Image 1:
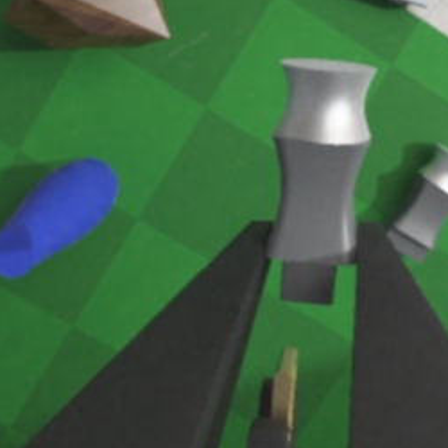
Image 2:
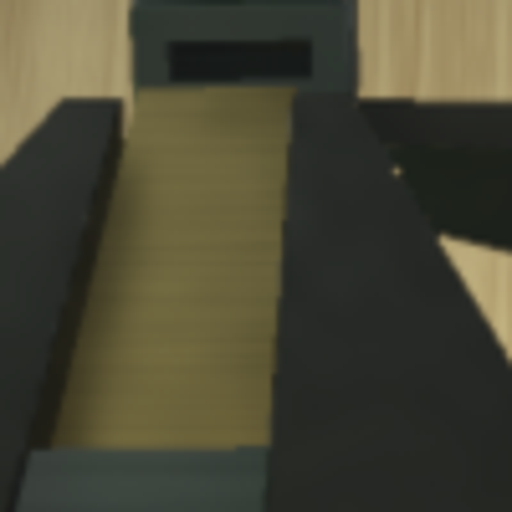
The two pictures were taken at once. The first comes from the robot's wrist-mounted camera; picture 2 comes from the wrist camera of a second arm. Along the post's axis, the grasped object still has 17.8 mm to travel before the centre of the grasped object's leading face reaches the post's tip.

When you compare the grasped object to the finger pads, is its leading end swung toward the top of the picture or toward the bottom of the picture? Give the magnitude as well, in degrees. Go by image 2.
up, 5 deg

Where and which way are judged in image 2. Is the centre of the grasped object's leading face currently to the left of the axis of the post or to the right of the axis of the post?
right

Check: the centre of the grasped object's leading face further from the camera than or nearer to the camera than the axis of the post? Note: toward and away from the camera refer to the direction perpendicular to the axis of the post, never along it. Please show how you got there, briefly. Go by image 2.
Image 2: leading end at (240,60), post at (218,104)
Image 1: leading end at (309,285), post at (286,359)
Let g be the gap along the axis, d the offset away from image 2's camera, and s the offset to the right in image 2
s ≈ 1.3 mm
In image 2 it looks 4.1 mm out along the axis: 0.41 g - 0.91 d + 0.01 s = 4.1
In image 1 it looks 15.2 mm out along the axis: 0.88 g + 0.04 d - 0.47 s = 15.2
Solving: g = 17.8 mm, d = 3.5 mm
Answer: further

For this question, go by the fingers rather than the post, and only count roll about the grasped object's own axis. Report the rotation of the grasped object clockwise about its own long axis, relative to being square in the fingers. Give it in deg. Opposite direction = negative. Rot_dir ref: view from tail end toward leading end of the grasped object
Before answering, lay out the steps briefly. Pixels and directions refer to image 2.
Across its leading end, its midline runs from (130,62) to (350,58)
Square in the fingers, that would run from (130,63) to (350,57)
So it's rolled about 0°
Answer: 0

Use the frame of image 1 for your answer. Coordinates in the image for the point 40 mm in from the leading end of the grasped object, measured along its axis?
(325,98)

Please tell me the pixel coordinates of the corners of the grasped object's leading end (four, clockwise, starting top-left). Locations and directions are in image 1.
(289,265), (336,270), (332,307), (278,301)

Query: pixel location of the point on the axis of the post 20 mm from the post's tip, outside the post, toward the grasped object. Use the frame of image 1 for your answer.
(294,272)

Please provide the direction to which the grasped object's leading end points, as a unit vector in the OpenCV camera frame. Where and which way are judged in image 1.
[-0.09, 0.98, 0.17]

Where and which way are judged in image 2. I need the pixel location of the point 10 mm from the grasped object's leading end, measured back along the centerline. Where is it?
(245,20)

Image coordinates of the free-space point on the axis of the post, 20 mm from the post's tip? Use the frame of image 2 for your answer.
(231,14)

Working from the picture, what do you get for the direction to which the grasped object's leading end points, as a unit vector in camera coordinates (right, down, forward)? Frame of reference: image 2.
[-0.02, 0.29, -0.96]

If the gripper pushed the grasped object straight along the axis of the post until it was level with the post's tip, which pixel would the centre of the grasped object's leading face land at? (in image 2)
(229,144)

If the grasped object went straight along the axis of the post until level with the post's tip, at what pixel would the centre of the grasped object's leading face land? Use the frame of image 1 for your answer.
(302,362)

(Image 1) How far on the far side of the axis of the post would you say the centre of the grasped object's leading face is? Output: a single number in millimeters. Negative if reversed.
-0.9

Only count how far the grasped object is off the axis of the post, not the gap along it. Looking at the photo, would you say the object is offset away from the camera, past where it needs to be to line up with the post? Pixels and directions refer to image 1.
No
